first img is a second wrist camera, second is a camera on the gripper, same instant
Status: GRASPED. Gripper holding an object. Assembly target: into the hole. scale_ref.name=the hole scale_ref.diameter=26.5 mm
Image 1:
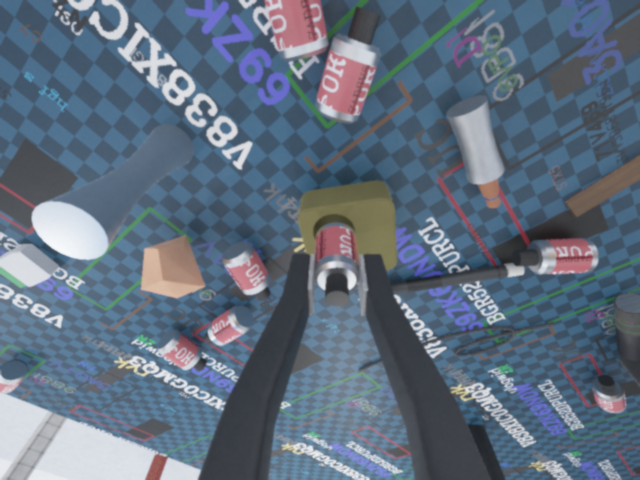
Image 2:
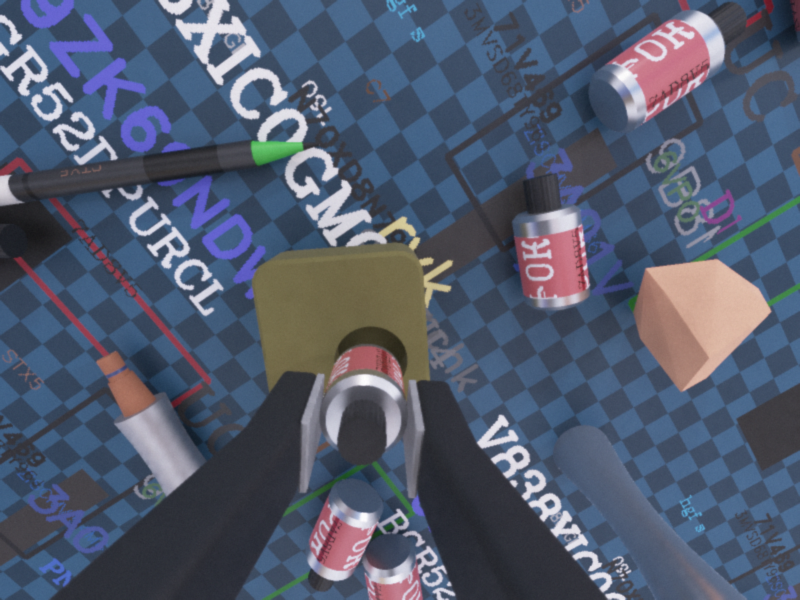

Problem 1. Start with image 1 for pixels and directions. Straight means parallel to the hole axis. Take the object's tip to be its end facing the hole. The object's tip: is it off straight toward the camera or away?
Toward, by 5°.
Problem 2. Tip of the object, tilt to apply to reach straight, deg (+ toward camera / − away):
-5°
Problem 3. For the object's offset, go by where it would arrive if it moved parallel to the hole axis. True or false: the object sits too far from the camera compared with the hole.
False
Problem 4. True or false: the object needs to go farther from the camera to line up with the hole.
True
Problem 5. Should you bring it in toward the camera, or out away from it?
Out away from it
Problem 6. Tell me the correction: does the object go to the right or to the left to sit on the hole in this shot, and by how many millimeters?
To the left, 1.1 millimeters
